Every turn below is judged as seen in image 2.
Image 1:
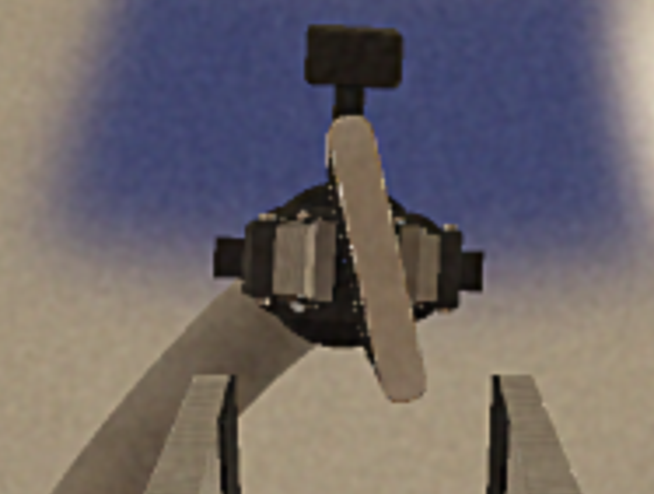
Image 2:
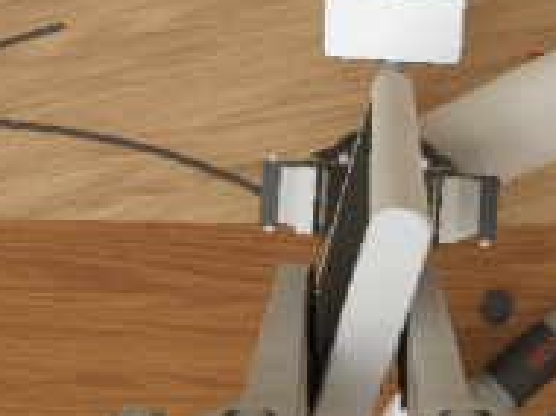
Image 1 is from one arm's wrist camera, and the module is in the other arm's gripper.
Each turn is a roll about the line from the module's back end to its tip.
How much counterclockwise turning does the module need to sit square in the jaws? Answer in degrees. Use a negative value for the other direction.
15
